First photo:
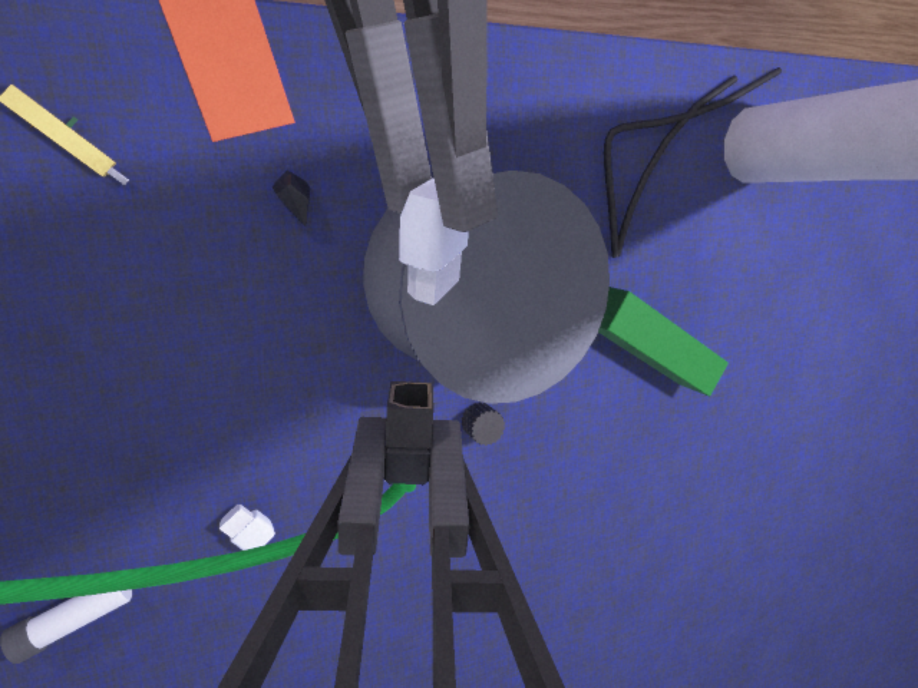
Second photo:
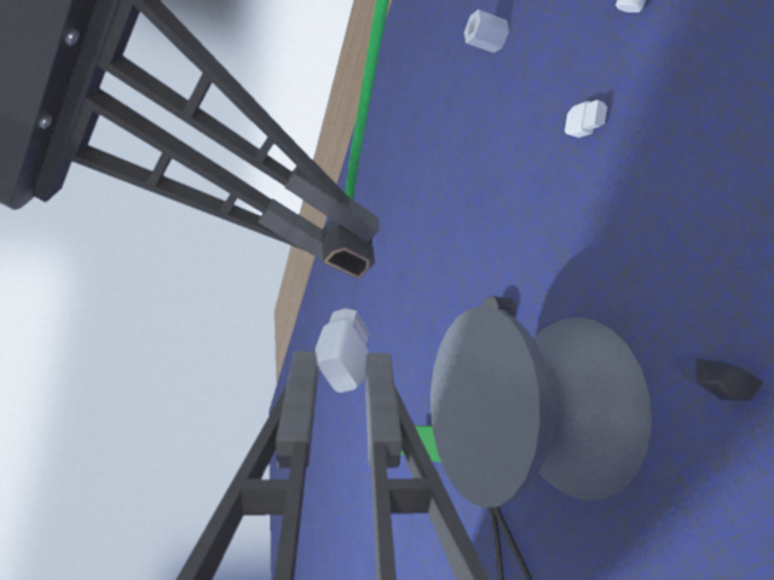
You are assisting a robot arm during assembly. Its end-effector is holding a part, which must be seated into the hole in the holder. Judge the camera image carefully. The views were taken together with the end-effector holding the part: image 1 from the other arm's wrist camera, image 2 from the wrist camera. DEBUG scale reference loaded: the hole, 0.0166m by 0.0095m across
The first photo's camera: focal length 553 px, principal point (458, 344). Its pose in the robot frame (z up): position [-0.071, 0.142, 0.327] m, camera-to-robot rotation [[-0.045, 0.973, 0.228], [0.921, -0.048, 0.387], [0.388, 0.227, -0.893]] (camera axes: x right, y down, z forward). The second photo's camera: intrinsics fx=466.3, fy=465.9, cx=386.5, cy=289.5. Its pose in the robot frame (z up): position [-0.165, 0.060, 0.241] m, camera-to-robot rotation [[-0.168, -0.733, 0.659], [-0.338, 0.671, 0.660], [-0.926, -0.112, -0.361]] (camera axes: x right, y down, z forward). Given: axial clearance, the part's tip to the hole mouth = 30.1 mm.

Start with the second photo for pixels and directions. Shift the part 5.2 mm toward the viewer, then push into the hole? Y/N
No. Swing the part's tail end 13° to the right and 11° away from the viewer, pivoting on its leading end. Roll it 26° anticlockwise, as seen from its tail end. Then make that move, and slide it straight in.
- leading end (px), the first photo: (431, 288)
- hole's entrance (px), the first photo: (411, 394)
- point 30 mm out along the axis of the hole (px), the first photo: (416, 290)
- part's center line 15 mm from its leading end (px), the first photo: (435, 237)
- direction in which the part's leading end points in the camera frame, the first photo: [-0.08, 0.82, 0.56]
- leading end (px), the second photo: (352, 324)
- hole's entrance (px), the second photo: (349, 262)
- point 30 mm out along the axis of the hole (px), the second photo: (352, 315)
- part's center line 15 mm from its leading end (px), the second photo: (344, 350)
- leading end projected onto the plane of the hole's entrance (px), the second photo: (349, 271)
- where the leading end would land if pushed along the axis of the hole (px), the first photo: (425, 391)
